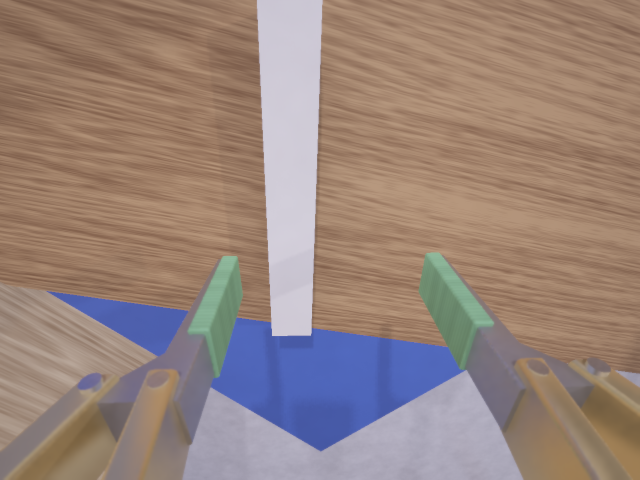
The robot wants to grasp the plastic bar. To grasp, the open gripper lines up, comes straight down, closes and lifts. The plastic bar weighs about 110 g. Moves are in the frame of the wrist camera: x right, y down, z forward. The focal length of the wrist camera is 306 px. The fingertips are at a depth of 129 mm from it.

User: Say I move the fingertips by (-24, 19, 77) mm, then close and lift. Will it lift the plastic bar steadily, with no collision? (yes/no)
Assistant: yes

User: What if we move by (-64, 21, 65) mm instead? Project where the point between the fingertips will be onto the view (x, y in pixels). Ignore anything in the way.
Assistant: (226, 295)

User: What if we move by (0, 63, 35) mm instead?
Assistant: (329, 385)

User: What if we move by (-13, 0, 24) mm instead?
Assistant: (304, 269)

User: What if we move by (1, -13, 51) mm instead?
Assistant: (330, 242)

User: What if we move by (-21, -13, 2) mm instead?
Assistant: (282, 244)

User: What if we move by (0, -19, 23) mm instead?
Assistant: (329, 231)

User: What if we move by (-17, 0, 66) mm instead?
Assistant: (301, 263)
